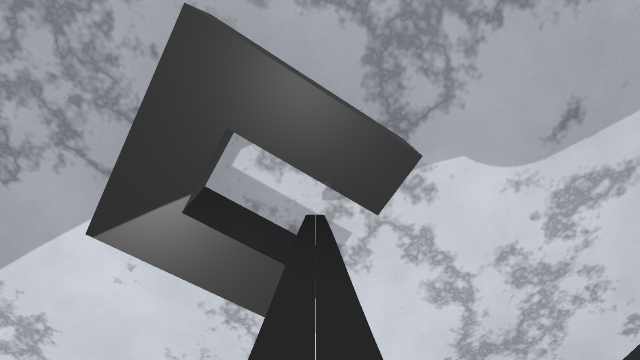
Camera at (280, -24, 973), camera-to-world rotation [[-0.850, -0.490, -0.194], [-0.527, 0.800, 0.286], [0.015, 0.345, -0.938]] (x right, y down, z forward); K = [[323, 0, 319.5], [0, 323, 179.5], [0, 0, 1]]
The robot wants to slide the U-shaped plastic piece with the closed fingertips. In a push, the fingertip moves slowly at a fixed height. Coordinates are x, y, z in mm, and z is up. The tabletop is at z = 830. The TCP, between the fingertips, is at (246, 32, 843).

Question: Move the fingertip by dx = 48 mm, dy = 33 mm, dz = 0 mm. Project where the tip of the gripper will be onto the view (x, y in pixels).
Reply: (186, 225)

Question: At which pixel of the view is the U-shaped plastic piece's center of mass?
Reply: (242, 176)

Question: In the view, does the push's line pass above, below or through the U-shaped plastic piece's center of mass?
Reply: Below it

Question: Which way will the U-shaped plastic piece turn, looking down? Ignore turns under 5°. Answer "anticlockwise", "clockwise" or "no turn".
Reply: clockwise

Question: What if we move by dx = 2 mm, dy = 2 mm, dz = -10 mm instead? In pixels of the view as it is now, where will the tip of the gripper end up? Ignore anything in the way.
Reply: (309, 209)
